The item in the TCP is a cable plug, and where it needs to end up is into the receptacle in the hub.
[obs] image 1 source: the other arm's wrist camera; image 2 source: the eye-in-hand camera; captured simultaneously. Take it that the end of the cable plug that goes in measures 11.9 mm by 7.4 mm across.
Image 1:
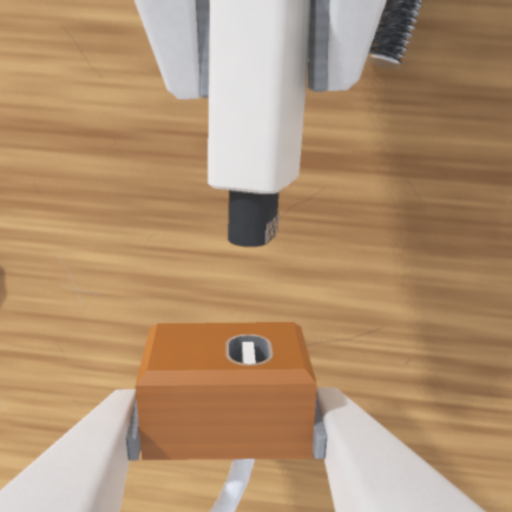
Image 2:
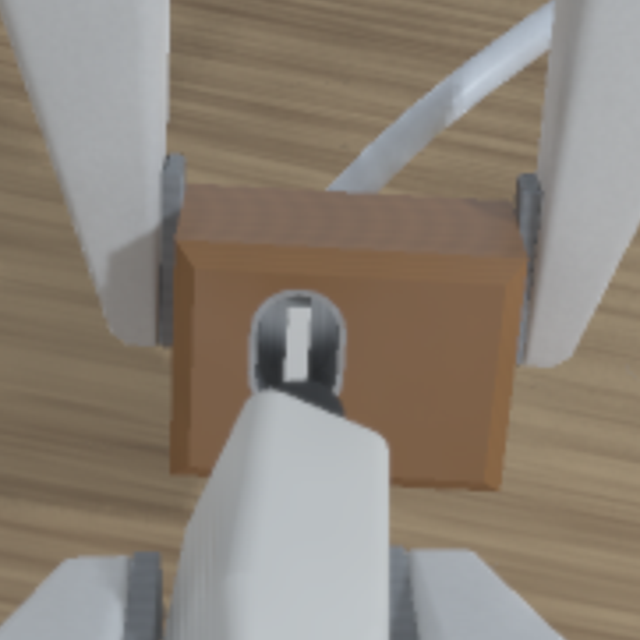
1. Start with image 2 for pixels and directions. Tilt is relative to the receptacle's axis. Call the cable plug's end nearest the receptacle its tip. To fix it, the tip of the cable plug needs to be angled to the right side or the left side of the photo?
It needs to be angled to the left side.

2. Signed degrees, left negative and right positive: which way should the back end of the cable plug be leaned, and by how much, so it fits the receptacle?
+2°

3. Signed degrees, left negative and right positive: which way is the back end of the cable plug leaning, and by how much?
-2°

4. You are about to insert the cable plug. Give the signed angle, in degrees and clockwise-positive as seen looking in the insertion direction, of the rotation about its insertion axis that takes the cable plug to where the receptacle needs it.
-21°

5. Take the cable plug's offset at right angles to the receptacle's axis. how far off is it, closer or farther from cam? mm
closer, 2.5 mm

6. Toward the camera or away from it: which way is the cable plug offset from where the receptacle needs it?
Toward

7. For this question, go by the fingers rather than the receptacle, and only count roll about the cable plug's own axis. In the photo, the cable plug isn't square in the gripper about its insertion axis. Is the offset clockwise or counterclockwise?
Clockwise
